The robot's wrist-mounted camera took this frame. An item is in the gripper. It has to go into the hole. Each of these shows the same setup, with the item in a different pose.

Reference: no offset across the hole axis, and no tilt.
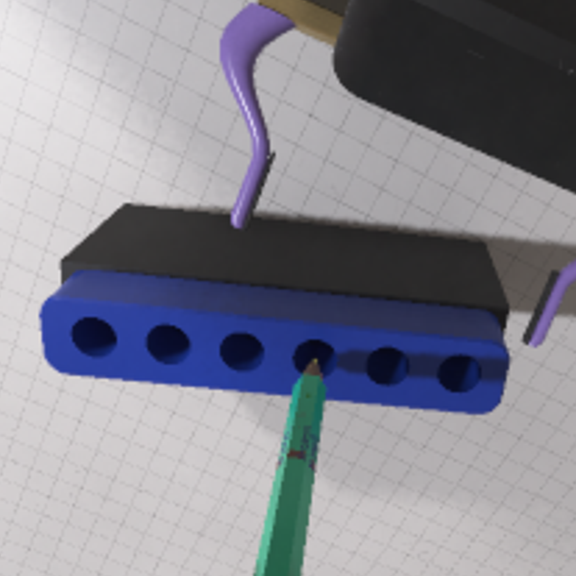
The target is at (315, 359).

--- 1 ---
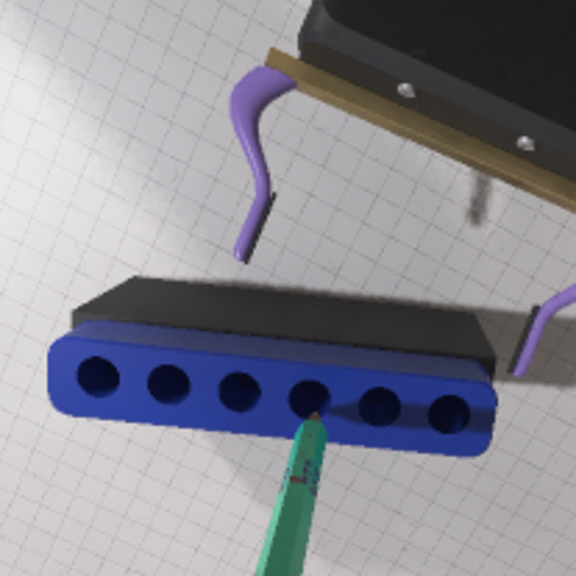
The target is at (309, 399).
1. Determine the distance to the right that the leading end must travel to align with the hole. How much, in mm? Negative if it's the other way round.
-3.2
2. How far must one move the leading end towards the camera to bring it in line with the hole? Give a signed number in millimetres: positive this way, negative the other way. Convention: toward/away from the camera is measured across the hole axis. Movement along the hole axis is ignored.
2.6
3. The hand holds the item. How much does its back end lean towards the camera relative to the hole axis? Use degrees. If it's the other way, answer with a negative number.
0
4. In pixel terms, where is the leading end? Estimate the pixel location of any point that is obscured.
(316, 412)
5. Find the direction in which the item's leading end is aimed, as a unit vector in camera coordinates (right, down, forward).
[0.01, -0.28, 0.96]

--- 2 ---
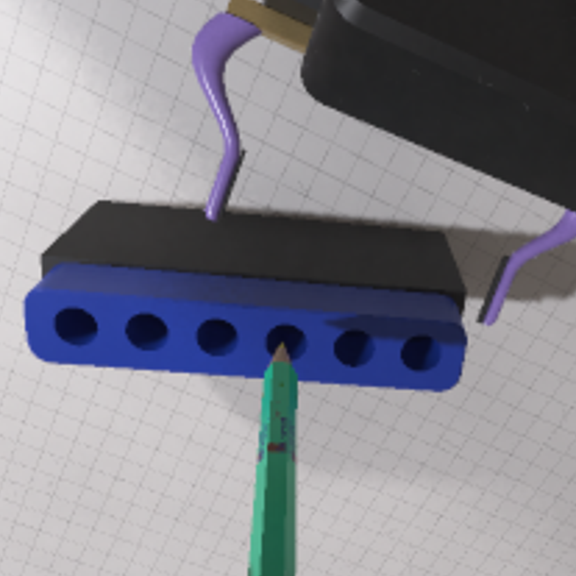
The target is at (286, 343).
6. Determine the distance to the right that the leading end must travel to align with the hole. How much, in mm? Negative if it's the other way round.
1.2
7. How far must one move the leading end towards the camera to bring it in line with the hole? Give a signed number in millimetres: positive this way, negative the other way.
-7.9
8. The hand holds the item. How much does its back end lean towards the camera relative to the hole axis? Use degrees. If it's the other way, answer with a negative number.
-2
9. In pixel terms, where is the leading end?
(282, 344)
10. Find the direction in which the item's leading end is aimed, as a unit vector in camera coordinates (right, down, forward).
[-0.09, -0.50, 0.86]

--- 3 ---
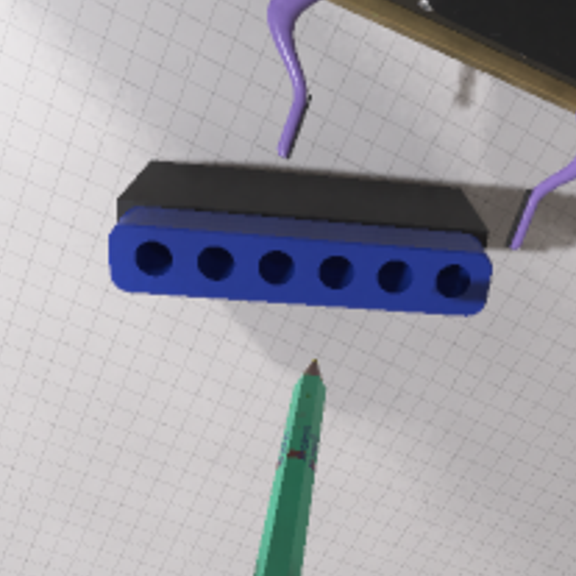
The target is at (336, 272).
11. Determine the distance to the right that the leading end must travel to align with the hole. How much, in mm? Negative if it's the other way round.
8.0
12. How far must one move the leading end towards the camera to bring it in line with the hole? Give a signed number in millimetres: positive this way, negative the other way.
4.9
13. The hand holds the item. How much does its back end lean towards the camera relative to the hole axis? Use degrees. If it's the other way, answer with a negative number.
0
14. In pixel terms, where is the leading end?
(315, 359)
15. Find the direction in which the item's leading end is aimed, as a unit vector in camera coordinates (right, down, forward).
[0.01, -0.46, 0.89]

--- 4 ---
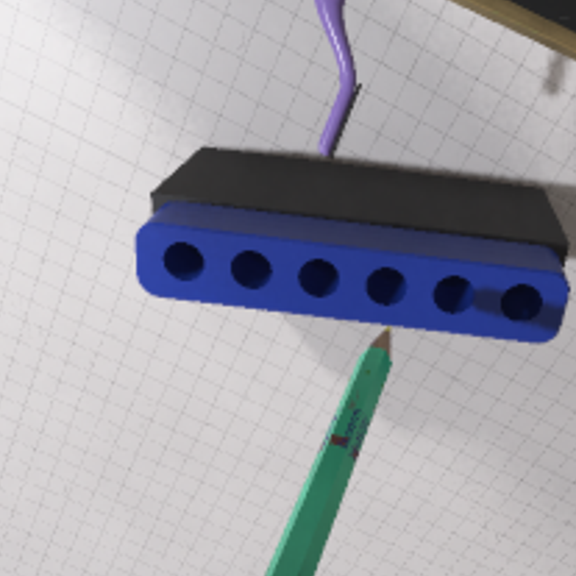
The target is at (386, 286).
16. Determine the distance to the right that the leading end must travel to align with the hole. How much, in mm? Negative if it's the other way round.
-2.2
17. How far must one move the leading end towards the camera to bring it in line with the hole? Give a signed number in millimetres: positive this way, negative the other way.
-0.3
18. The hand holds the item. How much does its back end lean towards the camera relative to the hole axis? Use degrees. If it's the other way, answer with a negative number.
-7
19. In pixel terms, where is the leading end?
(389, 326)
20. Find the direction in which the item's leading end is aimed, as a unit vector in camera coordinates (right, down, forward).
[0.23, -0.56, 0.80]
